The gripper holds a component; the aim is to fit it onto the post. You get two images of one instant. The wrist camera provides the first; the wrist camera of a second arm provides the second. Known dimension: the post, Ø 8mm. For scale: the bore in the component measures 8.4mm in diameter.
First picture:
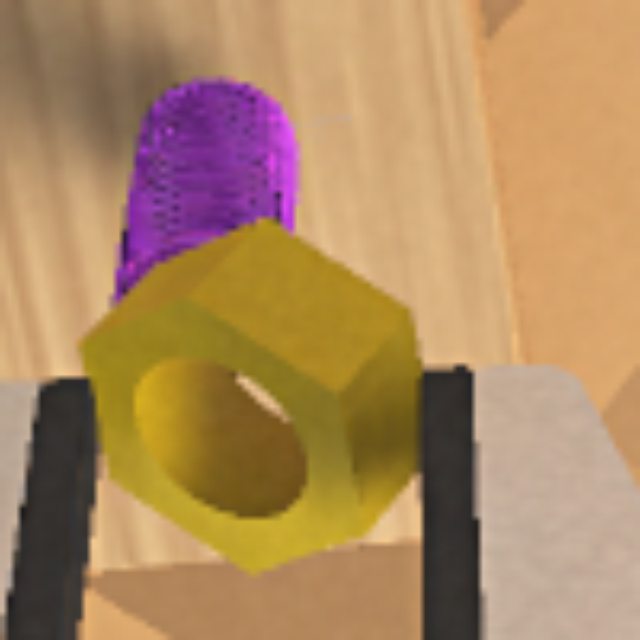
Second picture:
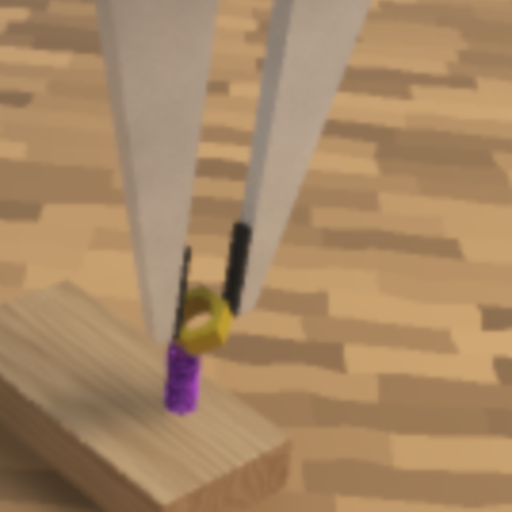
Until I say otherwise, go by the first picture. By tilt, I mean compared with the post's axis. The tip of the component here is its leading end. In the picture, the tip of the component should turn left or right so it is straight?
left
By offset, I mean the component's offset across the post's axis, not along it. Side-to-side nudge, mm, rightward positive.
-4 mm
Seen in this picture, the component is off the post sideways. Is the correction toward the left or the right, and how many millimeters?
Toward the left, 4 mm
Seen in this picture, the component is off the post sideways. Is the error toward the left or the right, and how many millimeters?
Toward the right, 4 mm
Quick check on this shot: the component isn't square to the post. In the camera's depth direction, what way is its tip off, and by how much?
Toward the camera, 10.6°
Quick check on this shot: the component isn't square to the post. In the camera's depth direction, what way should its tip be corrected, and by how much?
Away from the camera, 10.6°
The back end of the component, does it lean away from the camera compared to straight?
Yes
